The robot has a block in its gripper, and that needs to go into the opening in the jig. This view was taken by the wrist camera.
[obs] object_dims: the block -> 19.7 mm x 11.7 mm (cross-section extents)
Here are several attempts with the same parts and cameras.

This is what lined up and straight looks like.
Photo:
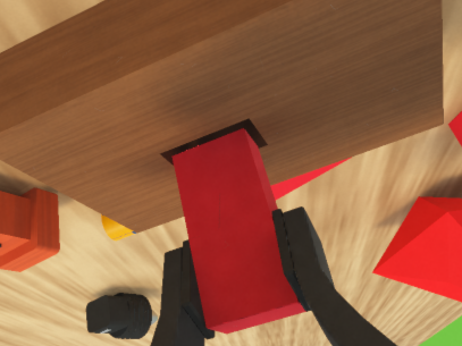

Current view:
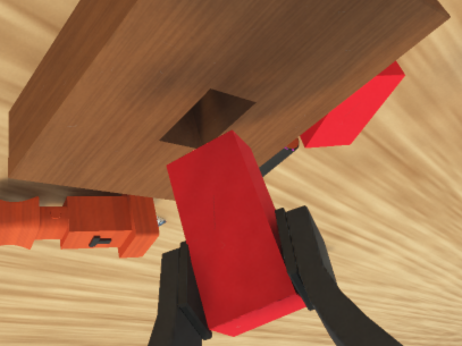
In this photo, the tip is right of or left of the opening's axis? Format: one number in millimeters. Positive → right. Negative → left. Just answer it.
-2.1
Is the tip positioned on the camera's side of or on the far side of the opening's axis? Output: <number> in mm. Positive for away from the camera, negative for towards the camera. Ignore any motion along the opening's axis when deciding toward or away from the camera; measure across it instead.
-1.4
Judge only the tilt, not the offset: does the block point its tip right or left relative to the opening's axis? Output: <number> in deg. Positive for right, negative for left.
-2
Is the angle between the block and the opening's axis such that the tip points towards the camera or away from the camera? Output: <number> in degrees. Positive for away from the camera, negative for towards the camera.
2
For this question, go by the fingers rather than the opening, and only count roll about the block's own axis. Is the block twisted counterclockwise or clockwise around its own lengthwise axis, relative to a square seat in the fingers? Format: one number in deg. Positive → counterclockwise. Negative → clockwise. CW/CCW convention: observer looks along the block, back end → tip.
5
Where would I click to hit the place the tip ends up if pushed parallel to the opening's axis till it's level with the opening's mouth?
[198, 121]
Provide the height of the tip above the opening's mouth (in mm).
11.4 mm

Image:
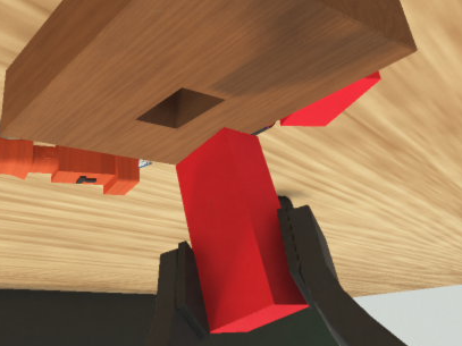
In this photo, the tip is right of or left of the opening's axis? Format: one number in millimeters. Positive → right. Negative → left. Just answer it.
8.9
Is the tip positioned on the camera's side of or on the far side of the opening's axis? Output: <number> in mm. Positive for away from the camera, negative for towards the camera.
-14.6
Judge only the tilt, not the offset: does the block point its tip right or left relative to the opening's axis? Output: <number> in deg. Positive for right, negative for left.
-7
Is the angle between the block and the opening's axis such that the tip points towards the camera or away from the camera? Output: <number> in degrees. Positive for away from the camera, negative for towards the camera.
9
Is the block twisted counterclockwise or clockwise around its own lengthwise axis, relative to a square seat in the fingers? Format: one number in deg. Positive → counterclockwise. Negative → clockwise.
28
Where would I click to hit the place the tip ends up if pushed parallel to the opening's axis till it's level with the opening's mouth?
[207, 84]
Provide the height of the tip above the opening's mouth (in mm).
19.3 mm

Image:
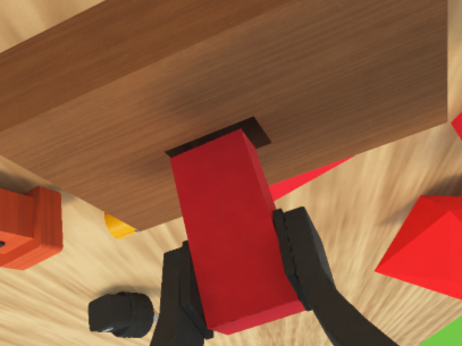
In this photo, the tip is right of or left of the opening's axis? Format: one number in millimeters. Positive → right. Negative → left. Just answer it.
-2.0
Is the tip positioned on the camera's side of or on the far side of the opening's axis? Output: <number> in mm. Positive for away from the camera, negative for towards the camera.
0.6
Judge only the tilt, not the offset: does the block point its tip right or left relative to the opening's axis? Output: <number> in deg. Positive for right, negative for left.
-1
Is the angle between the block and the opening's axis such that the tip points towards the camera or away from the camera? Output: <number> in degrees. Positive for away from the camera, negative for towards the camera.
1
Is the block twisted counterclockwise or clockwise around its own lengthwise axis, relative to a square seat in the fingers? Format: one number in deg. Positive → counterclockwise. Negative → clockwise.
0
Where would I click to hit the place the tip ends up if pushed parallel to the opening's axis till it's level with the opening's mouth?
[212, 150]
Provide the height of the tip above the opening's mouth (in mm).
0.7 mm

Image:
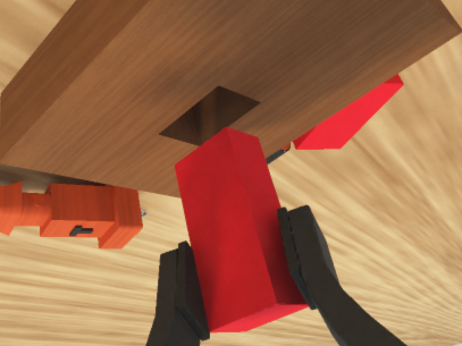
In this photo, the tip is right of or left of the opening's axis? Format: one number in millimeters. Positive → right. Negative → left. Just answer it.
-0.5
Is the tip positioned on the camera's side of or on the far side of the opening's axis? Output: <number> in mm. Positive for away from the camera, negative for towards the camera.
-0.5
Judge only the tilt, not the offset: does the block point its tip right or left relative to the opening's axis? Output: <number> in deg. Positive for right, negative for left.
0
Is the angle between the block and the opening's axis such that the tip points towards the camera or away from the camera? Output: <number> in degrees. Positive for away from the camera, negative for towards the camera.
0
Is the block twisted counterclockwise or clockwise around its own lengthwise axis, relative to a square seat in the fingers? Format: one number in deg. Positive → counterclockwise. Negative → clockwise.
25
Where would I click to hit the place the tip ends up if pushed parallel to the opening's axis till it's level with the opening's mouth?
[206, 118]
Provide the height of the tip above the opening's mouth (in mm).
10.2 mm
